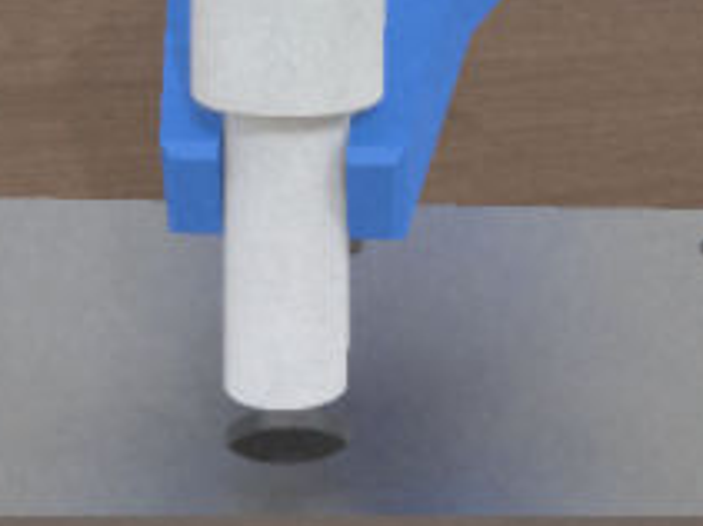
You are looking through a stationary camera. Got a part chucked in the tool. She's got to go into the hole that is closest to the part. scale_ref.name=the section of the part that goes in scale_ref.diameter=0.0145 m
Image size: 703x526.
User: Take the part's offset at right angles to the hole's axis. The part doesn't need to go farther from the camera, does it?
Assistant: Yes, it does.

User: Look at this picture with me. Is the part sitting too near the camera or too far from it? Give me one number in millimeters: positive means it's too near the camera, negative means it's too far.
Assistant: +1.8 mm
